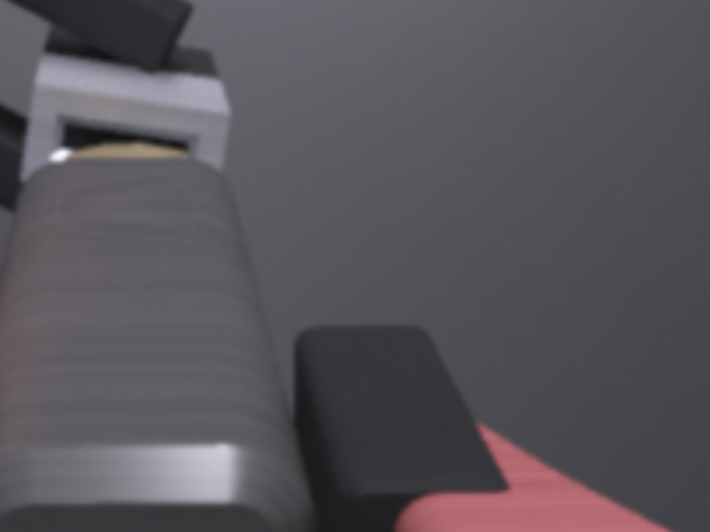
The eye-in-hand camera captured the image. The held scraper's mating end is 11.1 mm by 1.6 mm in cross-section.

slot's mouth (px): [125, 147]
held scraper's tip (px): [125, 148]
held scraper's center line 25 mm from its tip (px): [125, 195]
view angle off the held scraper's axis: 9°
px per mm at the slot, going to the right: 10.3
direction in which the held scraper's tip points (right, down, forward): [0.01, -0.23, 0.97]
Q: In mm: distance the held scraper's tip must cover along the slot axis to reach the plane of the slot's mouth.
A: Can't tell exactly when looking along the axis: probably 0 to 23 mm. A side view would settle it.
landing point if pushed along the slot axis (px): [124, 140]
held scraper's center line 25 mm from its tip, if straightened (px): [125, 195]
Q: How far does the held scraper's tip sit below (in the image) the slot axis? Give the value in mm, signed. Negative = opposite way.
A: -0.6
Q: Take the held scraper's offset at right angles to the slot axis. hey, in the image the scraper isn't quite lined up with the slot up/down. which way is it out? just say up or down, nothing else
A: up
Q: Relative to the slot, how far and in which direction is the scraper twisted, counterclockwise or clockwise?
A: It's twisted 10° counterclockwise.
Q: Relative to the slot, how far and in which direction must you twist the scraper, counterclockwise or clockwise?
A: Twist it 10° clockwise.
